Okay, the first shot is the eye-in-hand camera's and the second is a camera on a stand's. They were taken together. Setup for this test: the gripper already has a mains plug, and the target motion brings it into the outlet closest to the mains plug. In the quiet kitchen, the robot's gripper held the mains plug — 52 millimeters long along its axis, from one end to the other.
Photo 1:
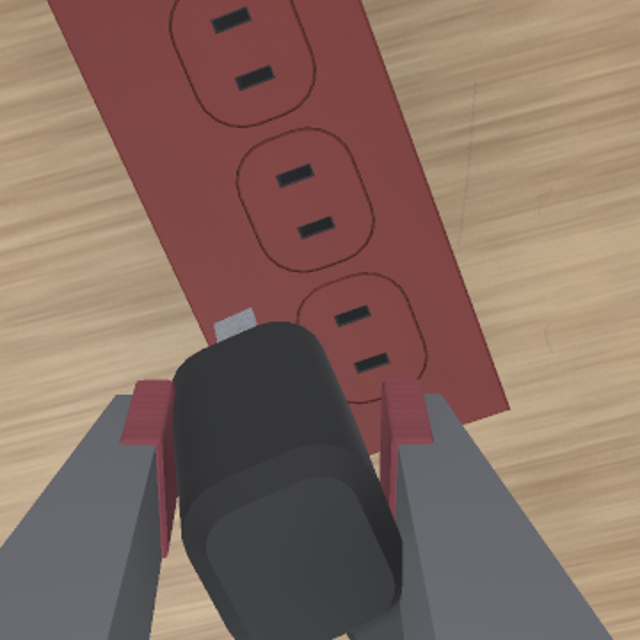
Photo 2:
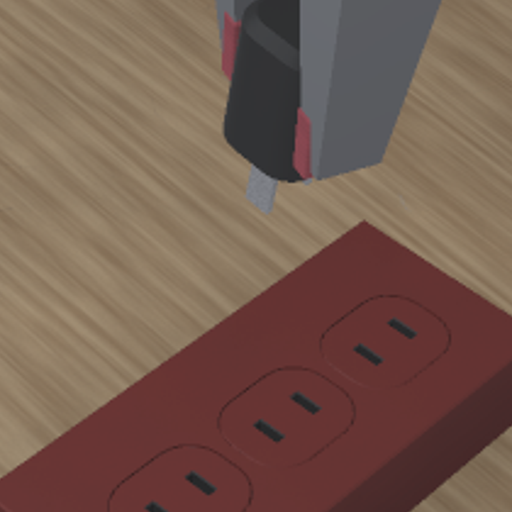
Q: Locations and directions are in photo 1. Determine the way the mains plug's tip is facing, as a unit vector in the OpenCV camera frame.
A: [-0.15, -0.31, 0.94]
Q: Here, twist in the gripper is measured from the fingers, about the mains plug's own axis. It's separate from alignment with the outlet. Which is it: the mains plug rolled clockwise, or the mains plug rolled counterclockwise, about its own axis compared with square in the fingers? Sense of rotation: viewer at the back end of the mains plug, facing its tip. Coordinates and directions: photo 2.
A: Counterclockwise
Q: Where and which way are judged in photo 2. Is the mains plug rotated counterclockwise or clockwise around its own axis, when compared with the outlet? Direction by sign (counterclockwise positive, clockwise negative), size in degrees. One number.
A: 0.6
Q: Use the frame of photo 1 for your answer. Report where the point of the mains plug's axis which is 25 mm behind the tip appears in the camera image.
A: [270, 437]
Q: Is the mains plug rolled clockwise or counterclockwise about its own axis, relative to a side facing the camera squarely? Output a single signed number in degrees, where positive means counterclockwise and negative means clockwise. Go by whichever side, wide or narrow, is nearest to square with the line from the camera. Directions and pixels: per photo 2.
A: -33.4
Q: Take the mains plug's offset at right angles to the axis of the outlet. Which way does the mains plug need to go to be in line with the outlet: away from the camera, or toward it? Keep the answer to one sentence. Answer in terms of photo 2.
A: It needs to go toward the camera.
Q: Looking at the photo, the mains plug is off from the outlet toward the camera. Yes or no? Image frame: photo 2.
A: No
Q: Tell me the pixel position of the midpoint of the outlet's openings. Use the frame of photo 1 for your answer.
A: [305, 201]
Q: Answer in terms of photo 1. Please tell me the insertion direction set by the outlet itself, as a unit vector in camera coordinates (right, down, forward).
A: [0.00, -0.34, 0.94]
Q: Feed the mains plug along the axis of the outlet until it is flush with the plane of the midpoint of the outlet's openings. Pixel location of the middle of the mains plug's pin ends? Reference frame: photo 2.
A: [263, 389]
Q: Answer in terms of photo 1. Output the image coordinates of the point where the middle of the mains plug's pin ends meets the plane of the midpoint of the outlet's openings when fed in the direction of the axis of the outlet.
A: [259, 207]
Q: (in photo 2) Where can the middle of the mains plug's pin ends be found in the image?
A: [278, 191]
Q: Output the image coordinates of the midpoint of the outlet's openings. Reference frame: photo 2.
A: [287, 416]
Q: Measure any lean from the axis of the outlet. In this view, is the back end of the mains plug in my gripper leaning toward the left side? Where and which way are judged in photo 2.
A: No
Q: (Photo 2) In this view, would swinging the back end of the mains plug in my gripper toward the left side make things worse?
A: No
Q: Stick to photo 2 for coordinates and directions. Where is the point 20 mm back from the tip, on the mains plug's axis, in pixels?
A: [292, 126]
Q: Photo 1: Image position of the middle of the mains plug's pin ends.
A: [249, 351]
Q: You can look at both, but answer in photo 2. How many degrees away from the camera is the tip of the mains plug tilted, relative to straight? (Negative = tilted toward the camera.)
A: 6.7°
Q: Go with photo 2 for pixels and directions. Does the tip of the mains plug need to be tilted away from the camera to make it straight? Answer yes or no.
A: no
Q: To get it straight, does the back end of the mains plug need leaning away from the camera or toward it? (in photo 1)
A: Away from the camera
